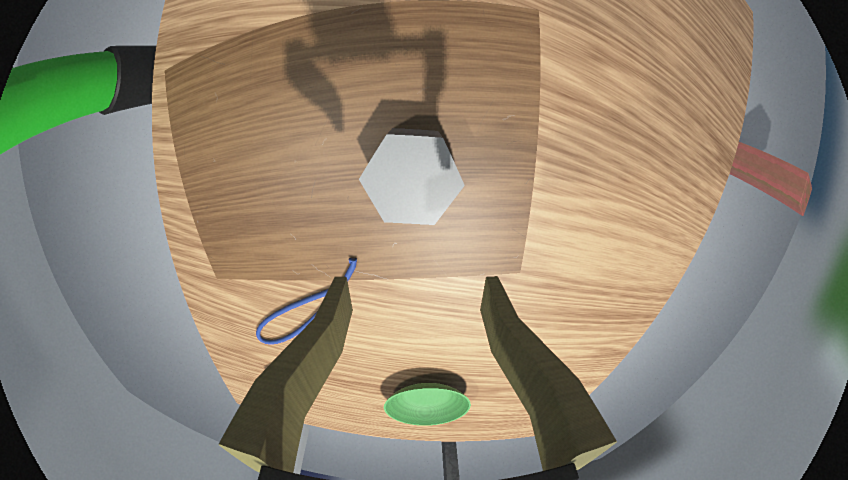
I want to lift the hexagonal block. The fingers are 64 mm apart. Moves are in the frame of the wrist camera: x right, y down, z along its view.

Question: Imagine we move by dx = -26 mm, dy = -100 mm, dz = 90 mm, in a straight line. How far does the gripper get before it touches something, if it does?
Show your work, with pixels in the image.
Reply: Path of the gripper's tip: [416, 295] to [387, 151]
Height above the table: 134 mm to 7 mm
After 97 mm, a finger hits the hexagonal block at [444, 192].
Answer: About 97 mm

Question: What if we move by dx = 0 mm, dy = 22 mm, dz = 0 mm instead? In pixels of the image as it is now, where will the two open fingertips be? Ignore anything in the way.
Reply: [352, 337] and [481, 337]

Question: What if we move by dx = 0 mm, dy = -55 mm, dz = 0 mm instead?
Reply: [350, 181] and [482, 181]
